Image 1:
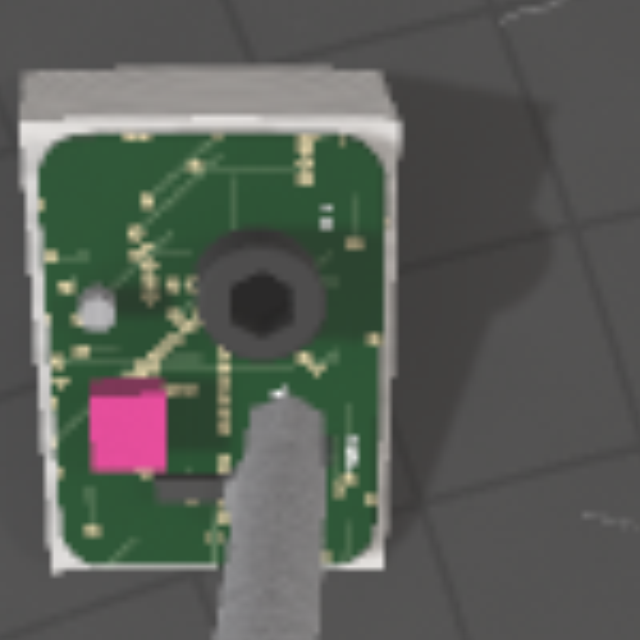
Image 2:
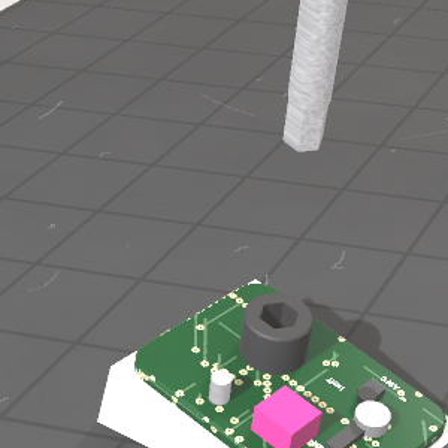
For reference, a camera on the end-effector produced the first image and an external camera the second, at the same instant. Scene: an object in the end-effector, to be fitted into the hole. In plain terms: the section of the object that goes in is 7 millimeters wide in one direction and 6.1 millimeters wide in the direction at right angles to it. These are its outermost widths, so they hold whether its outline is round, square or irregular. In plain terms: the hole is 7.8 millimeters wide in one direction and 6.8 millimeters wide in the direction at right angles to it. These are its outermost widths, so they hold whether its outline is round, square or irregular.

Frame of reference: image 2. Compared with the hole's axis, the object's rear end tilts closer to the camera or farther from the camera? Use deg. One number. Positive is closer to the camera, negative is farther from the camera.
8
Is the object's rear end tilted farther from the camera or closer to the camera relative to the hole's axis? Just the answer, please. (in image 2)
Closer
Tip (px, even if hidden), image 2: [302, 140]
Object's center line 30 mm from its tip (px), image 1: [271, 590]
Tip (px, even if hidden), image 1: [287, 427]
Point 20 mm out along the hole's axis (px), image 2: [291, 235]
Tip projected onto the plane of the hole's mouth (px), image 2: [275, 315]
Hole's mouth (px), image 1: [262, 305]
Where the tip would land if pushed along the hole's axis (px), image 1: [256, 301]
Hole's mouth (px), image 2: [279, 315]
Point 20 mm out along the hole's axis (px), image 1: [276, 360]
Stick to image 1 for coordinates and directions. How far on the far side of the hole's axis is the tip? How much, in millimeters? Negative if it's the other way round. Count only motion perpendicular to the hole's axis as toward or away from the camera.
-0.5
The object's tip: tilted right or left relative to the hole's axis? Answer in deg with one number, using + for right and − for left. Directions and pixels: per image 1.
7
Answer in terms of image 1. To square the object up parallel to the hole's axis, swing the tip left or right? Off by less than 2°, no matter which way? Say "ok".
Left
